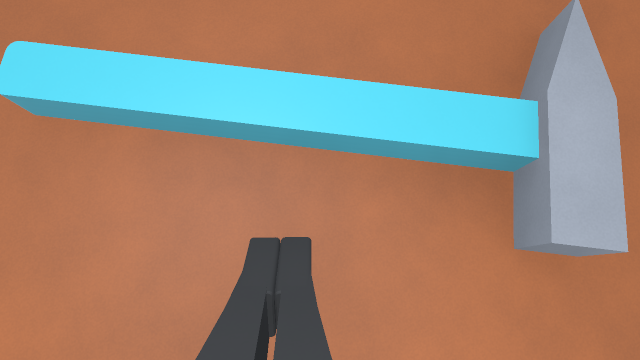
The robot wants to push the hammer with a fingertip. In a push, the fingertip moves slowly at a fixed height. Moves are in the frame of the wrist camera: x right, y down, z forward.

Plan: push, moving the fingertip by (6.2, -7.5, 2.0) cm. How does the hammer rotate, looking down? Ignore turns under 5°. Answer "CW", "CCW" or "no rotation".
CW

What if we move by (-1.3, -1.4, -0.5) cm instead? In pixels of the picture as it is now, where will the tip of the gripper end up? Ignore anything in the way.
(240, 216)

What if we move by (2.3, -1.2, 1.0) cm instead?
(349, 217)
